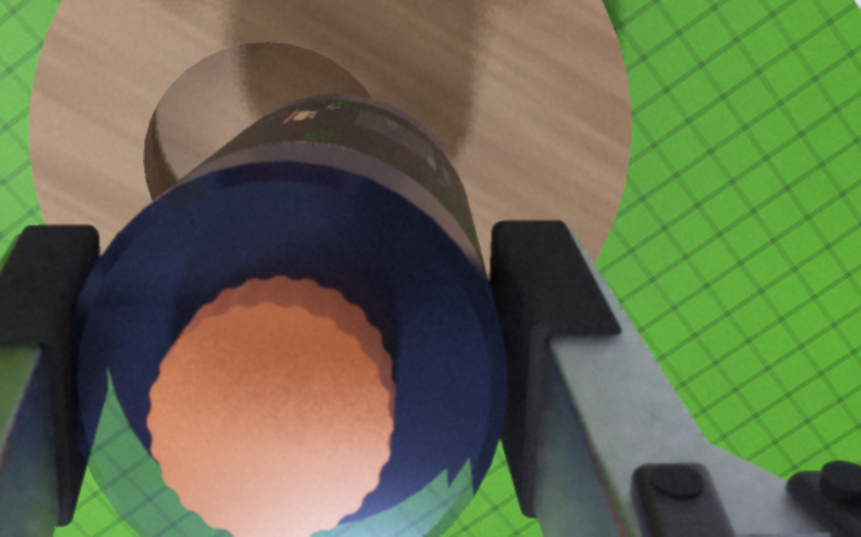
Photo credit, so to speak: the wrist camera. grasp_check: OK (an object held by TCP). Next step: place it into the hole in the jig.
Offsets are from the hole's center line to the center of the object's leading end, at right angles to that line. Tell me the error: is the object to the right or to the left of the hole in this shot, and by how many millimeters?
To the right, 14.4 millimeters

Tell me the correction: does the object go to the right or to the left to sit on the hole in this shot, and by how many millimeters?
To the left, 14.4 millimeters

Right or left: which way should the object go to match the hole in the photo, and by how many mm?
Left, 14.4 mm

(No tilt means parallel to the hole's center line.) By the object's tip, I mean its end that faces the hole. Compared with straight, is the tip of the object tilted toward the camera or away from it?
The tip is tilted 11.9° away from the camera.

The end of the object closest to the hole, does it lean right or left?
It leans right.

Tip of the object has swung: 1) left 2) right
2
